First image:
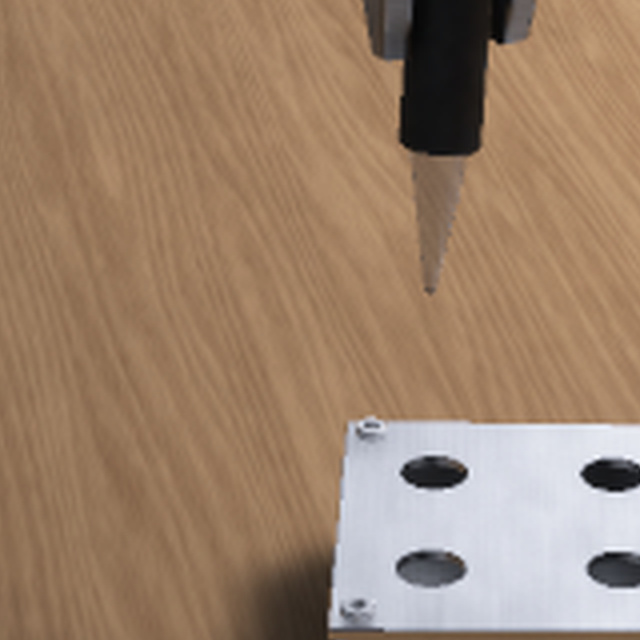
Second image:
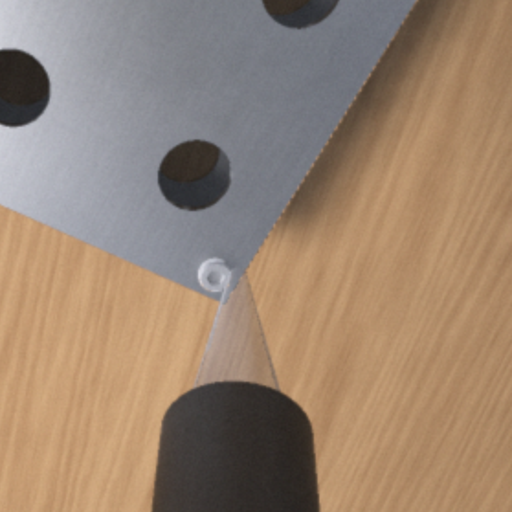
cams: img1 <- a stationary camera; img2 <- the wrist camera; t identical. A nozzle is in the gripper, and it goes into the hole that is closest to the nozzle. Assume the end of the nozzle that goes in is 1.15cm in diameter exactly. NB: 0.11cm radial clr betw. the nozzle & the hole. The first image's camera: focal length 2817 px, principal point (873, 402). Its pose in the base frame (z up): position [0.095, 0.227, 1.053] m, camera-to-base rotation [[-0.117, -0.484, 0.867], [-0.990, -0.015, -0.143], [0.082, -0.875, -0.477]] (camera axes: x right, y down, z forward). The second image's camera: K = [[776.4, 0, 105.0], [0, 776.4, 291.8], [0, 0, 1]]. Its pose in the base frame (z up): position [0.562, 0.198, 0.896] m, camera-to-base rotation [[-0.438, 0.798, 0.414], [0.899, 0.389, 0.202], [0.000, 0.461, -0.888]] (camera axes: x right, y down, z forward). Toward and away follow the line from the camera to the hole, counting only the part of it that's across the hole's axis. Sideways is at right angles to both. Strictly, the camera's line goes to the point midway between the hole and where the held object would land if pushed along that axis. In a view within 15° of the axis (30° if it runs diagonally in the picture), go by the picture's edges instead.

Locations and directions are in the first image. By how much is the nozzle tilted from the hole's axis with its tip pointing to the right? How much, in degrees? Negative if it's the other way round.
-3
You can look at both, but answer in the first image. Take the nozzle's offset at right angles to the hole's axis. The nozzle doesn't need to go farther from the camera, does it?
Yes, it does.
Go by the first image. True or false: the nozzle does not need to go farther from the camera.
False
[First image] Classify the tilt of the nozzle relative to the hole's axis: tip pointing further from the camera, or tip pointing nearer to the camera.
Nearer
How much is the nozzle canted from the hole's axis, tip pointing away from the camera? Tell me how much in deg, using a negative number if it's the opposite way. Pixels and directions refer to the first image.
-12
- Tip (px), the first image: (429, 291)
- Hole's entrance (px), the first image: (434, 472)
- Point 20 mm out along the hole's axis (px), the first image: (435, 386)
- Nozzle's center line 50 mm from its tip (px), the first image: (446, 39)
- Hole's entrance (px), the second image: (194, 176)
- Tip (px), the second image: (238, 273)
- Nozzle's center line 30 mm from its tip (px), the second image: (235, 438)
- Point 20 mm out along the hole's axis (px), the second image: (207, 216)
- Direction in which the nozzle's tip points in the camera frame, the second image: [0.14, -0.60, 0.79]
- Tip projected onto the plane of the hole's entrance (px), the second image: (203, 173)
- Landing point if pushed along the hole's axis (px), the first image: (428, 475)
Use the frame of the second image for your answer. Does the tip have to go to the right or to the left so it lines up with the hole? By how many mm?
Left, 1.7 mm
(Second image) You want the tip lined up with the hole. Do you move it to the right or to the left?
Left
